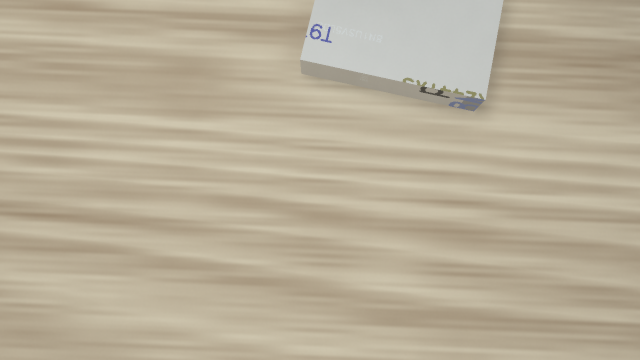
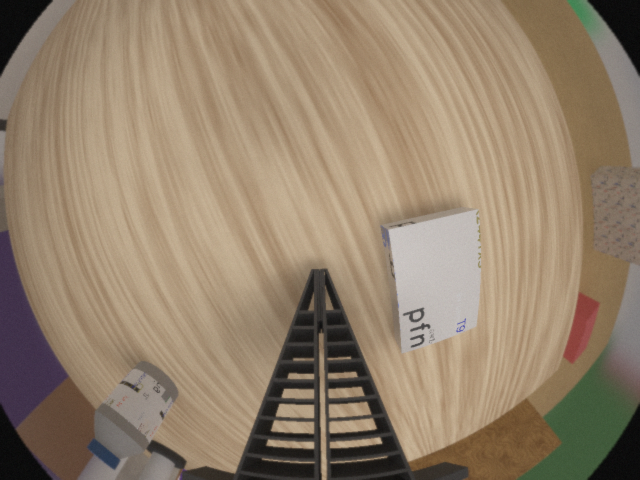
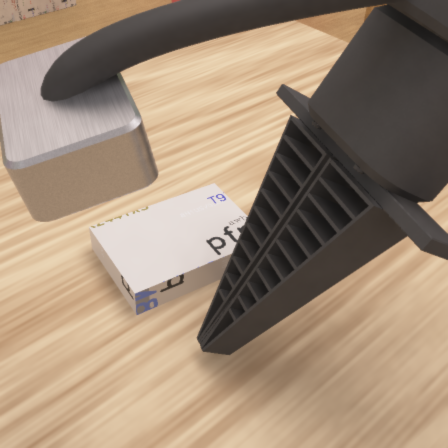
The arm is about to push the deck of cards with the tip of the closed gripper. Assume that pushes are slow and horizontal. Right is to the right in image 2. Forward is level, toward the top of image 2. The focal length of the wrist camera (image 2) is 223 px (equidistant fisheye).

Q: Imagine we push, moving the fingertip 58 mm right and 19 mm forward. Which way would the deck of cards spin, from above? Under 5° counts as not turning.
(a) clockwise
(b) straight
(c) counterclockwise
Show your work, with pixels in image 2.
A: The push goes from (319, 277) to (417, 246).
In image 2, it goes mostly right.
The center of mass is at (436, 282).
The push's line passes above the center of mass.
Pushing right, above the center of mass, turns it clockwise.
Answer: a

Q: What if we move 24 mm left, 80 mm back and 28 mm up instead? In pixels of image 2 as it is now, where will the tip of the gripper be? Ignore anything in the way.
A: (283, 401)
